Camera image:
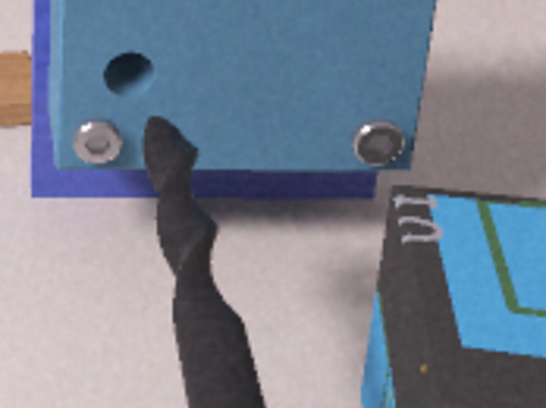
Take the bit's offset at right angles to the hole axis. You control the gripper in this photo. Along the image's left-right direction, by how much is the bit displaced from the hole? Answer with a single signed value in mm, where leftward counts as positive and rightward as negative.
-3 mm

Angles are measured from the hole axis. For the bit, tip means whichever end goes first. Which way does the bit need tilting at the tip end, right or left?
Left

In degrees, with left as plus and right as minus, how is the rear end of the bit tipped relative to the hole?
+2°
